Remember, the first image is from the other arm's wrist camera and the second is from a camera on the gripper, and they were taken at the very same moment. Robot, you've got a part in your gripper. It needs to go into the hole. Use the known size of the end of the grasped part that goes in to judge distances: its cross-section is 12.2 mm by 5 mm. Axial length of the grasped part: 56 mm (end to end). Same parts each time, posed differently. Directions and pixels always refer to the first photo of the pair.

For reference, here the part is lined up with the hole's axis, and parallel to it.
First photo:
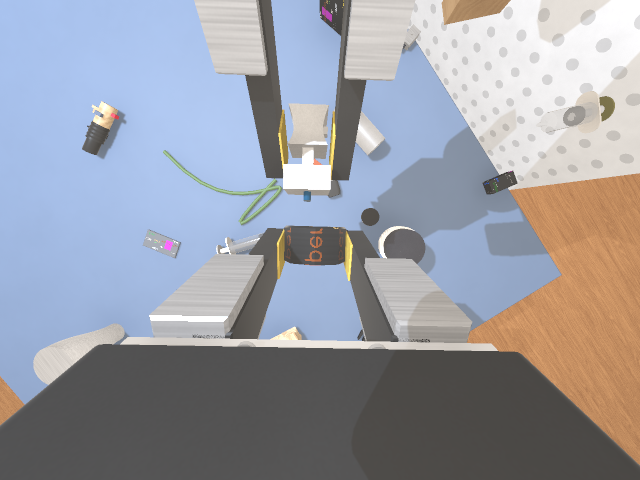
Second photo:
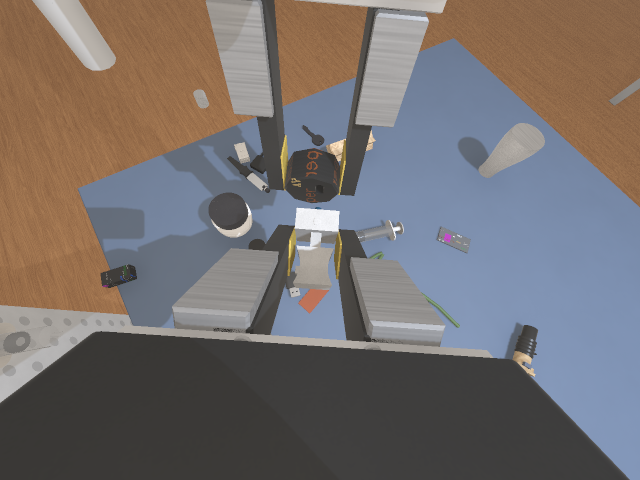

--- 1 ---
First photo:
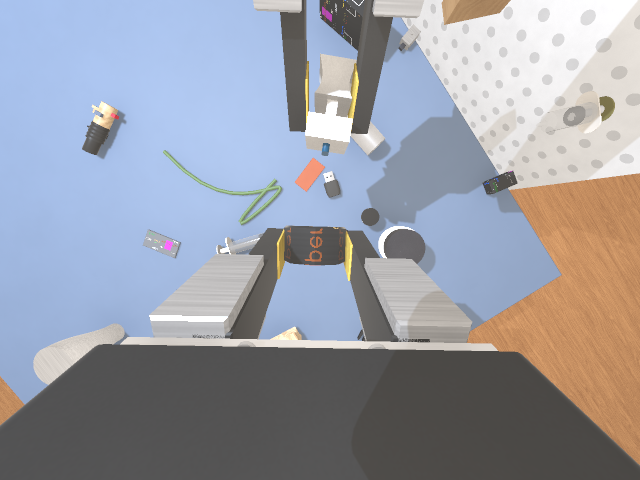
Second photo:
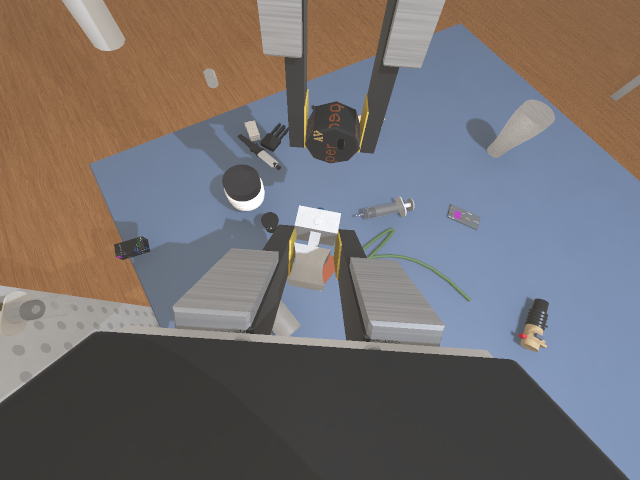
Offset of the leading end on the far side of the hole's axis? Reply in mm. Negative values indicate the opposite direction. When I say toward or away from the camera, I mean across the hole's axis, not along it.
10

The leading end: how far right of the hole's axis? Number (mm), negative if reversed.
11

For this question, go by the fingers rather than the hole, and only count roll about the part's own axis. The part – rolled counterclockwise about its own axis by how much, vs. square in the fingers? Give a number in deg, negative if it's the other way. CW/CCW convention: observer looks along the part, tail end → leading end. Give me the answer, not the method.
-0.1
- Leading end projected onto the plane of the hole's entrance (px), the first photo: [322, 226]

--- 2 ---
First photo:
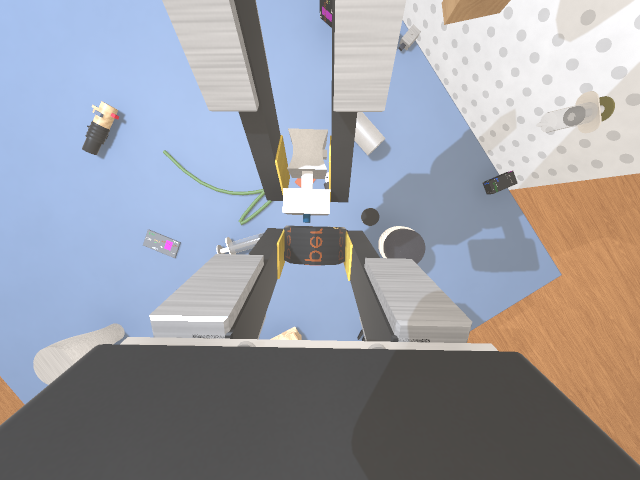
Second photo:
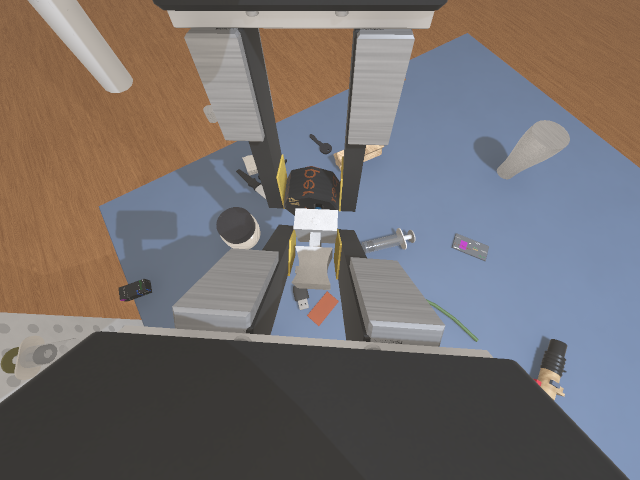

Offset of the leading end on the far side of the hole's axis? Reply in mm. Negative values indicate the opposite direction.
0

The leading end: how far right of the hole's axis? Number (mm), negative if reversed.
0

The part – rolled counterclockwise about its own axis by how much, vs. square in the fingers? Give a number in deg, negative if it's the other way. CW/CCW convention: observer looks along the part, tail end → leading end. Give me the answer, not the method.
4.4
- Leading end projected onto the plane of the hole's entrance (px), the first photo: [306, 226]

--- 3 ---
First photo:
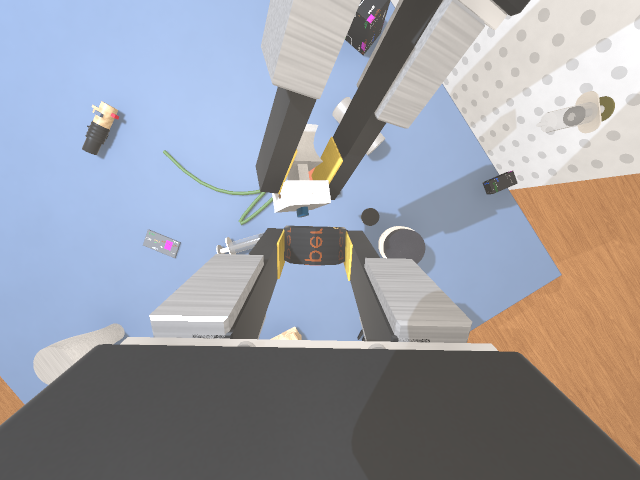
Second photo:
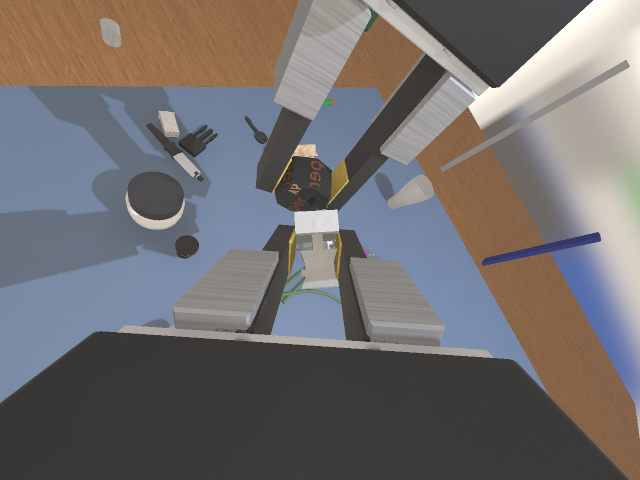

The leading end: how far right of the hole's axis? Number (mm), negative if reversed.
-3

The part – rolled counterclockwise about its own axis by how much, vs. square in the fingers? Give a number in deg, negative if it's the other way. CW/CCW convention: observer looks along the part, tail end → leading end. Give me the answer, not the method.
-0.5
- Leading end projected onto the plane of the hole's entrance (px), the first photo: [302, 226]

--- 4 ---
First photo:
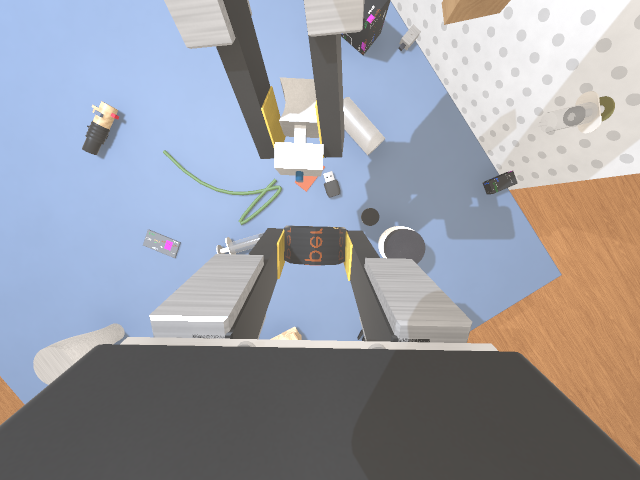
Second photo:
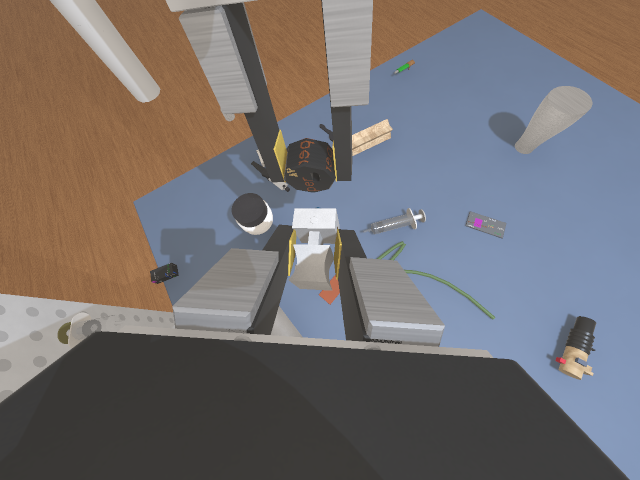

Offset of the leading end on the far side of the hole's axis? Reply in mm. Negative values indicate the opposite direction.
-2

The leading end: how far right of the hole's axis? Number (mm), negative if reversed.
-5

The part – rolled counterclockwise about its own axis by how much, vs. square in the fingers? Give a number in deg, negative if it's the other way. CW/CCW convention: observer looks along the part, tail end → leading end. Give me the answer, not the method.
11.5
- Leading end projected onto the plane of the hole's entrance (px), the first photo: [298, 225]

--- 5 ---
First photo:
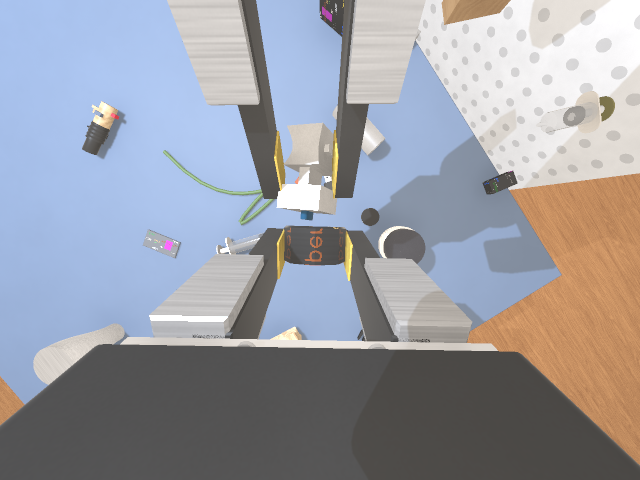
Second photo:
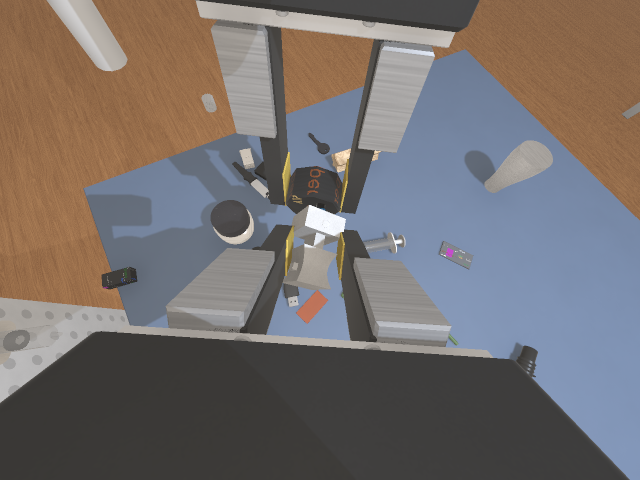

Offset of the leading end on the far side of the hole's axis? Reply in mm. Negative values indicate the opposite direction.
-3

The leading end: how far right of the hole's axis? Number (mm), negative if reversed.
0

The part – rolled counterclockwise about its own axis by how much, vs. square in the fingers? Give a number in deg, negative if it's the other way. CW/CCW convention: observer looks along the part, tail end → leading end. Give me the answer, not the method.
-25.0
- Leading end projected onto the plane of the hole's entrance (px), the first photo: [306, 226]
